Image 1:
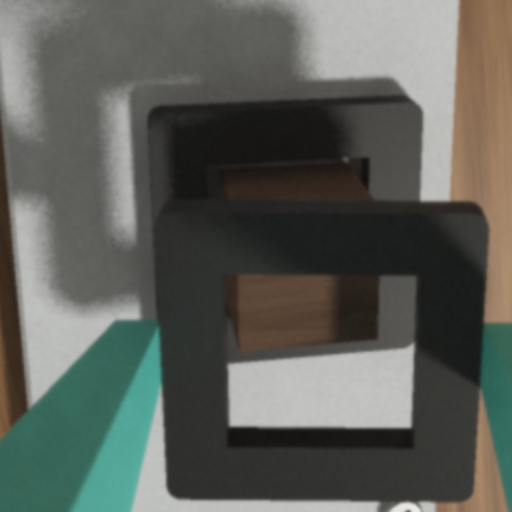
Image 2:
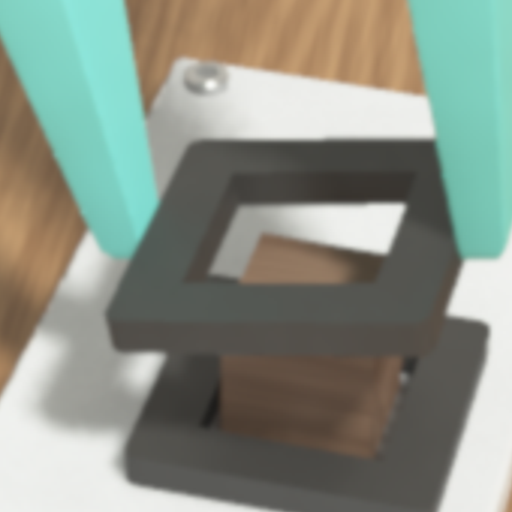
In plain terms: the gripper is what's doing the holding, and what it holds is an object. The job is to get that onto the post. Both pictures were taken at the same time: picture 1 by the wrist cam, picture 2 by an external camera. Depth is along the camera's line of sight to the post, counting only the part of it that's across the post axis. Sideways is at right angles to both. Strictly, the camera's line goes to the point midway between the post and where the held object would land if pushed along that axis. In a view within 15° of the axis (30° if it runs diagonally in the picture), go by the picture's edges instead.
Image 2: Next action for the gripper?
Swing the object's back end 11.2 degrees to the right and 2.5 degrees toward the viewer, pivoting on its leading end. Shift the object 5 mm away from the viewer. Then slide it straight on.
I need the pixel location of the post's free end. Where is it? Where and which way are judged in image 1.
(309, 280)
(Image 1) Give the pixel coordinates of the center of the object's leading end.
(320, 345)
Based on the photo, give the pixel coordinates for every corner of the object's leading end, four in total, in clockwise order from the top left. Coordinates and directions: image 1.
(159, 198), (484, 200), (468, 480), (172, 477)
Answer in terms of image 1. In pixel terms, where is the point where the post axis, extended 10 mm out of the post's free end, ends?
(327, 318)
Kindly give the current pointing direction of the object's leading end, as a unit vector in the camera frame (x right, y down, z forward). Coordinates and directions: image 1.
[0.01, -0.31, 0.95]
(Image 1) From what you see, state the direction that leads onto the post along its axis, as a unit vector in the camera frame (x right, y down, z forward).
[-0.19, -0.31, 0.93]
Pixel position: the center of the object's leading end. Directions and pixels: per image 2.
(308, 260)
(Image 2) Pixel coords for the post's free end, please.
(317, 288)
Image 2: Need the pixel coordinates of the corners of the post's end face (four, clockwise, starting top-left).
(261, 232), (408, 257), (375, 347), (222, 320)
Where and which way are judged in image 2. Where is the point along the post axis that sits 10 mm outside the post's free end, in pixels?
(320, 211)
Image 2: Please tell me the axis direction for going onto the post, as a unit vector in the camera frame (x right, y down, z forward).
[-0.03, 0.78, 0.62]
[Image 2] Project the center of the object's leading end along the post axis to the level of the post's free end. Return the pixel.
(305, 313)
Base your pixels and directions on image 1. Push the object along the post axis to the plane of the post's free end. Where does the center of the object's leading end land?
(308, 317)
